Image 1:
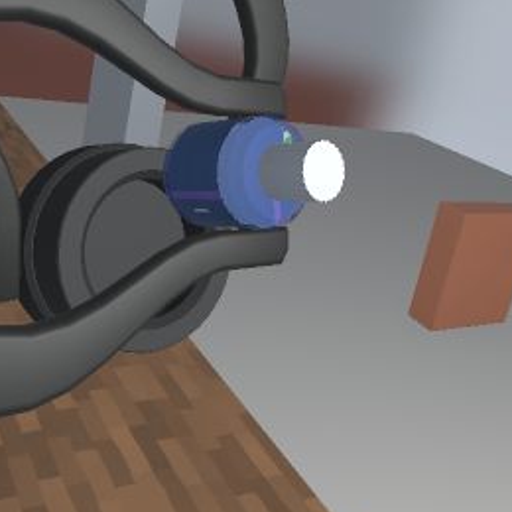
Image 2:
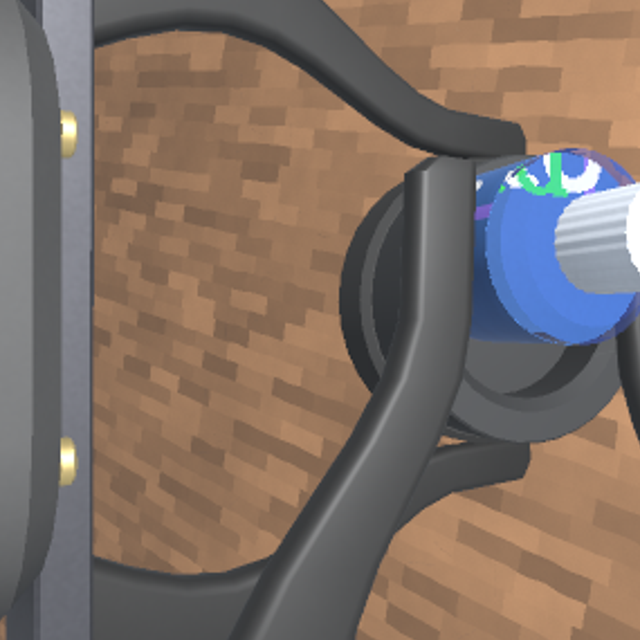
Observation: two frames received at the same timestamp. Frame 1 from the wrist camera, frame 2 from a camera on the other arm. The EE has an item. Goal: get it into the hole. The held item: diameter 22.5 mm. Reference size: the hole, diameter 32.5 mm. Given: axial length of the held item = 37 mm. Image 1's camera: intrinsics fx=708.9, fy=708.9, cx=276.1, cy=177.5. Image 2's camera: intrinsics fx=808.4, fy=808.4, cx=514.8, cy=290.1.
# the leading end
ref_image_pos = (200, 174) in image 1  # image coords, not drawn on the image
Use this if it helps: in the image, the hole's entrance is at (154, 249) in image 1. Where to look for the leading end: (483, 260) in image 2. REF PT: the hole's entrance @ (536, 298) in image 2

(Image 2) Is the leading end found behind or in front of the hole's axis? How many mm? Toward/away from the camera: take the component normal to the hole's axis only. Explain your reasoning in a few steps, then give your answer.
Image 2: leading end at (483, 260), hole at (536, 298)
Image 1: leading end at (200, 174), hole at (154, 249)
Let g be the gap along the axis, d the offset away from image 2's camera, and s the offset downward in image 2
s ≈ -6.3 mm
In image 2 it looks -7.1 mm out along the axis: 0.56 g + 0.83 d + 0.04 s = -7.1
In image 1 it looks -17.5 mm across the axis (down is positive): 0.96 d + 0.28 s = -17.5
Solving: g = 12.1 mm, d = -16.4 mm
So: 16.4 mm in front
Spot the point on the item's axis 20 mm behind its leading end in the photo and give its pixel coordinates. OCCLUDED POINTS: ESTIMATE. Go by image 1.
(261, 172)
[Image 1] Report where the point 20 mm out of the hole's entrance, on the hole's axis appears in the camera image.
(207, 255)
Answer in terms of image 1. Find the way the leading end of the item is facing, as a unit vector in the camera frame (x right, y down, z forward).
[-0.69, 0.01, 0.73]
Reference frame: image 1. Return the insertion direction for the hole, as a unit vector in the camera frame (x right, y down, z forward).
[-0.68, 0.01, 0.73]
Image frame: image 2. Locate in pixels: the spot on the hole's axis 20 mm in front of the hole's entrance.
(615, 295)
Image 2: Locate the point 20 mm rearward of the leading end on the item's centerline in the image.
(568, 248)
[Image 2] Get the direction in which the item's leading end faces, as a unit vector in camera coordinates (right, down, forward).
[-0.54, 0.04, 0.84]
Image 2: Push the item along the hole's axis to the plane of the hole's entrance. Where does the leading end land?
(443, 264)
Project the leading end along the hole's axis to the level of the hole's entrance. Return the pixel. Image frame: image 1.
(169, 175)
